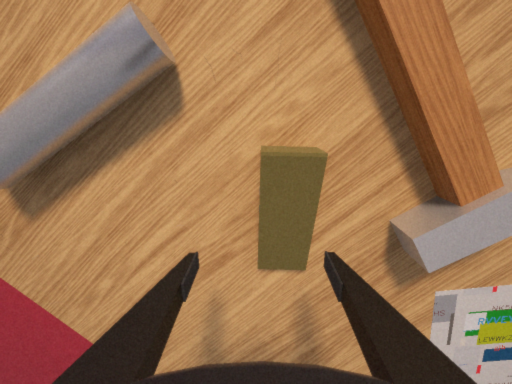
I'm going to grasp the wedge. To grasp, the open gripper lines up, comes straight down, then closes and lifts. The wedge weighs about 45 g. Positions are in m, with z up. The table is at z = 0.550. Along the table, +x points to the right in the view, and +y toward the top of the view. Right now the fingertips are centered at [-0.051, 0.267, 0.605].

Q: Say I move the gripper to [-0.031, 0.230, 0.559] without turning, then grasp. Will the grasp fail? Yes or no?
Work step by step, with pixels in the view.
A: Open fingertips: [245, 268] and [331, 268]
Their height above the table: 0.009 m
Way in: clear.
Between the pads: nothing. They close 0.004 m short of it.
Answer: Yes

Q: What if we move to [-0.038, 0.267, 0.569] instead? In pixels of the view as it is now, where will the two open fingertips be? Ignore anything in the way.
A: [233, 226] and [330, 226]
